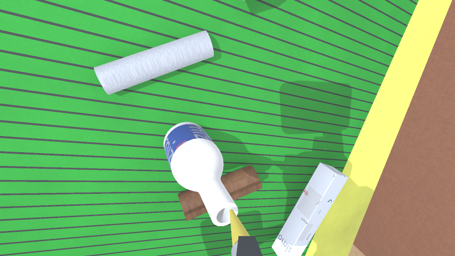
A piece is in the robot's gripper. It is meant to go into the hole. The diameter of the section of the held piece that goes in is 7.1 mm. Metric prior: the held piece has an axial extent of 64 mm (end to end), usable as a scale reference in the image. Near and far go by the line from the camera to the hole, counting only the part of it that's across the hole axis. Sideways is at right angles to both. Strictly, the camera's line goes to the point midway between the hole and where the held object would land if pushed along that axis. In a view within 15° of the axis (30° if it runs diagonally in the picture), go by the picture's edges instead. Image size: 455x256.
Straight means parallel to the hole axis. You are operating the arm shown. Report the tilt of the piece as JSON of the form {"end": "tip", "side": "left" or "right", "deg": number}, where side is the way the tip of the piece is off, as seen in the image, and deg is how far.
{"end": "tip", "side": "right", "deg": 8}
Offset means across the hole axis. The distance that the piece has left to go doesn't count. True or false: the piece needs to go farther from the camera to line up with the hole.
True
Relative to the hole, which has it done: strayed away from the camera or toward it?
toward
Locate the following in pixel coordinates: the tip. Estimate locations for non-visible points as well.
[231, 210]
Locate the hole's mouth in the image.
[225, 215]
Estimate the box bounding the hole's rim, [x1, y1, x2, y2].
[216, 207, 234, 223]
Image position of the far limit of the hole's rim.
[228, 221]
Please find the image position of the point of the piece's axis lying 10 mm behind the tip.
[237, 229]
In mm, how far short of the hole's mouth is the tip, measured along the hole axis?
2 mm
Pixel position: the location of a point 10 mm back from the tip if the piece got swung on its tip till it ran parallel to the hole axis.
[242, 229]
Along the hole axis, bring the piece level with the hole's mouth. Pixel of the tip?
[229, 207]
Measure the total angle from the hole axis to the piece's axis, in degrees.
11°
